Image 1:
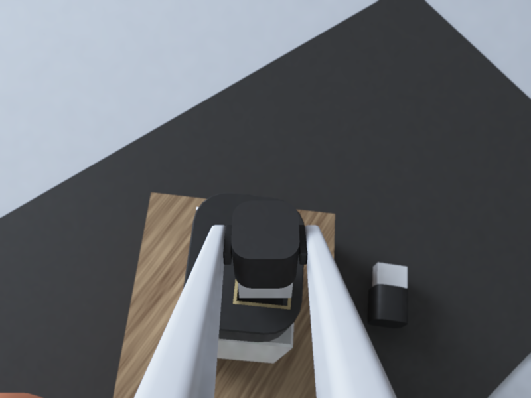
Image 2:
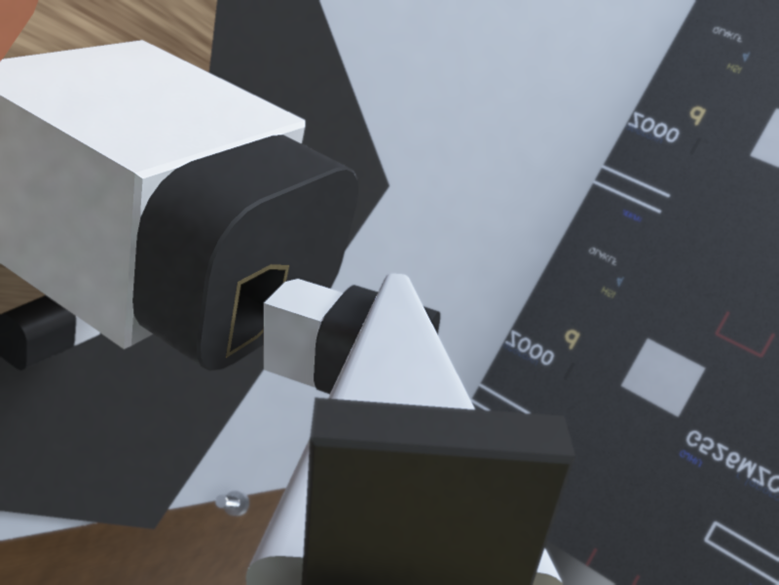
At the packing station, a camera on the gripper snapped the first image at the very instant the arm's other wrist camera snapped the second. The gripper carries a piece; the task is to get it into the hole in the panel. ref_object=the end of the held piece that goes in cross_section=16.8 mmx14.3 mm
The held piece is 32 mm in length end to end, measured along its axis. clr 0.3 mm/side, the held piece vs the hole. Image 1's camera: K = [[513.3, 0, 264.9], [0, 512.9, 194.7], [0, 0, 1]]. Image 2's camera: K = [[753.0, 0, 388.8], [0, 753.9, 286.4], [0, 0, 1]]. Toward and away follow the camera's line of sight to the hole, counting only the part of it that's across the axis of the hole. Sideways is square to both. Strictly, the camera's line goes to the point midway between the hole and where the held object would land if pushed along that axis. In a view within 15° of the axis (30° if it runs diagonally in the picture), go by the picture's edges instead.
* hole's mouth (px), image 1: (263,282)
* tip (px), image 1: (265,278)
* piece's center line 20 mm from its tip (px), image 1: (265,248)
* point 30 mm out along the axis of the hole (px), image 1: (275,256)
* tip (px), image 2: (280,318)
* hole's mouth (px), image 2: (258,305)
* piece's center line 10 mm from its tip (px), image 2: (323,332)
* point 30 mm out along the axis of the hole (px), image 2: (374,376)
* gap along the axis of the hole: 5.9 mm
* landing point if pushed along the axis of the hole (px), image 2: (258,305)
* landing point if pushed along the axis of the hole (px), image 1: (263,282)

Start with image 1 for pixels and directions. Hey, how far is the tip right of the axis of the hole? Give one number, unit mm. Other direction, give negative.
-0.1

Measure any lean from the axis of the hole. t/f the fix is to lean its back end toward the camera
true

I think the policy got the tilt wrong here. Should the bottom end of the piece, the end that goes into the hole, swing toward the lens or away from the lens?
away

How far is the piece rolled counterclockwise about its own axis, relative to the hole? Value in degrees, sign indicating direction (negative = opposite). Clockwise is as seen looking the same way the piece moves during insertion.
4

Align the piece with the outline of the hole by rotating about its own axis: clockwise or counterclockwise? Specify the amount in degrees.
clockwise, 4°

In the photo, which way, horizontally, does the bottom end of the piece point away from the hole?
Right

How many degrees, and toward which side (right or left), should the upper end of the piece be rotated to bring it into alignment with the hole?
10° to the right
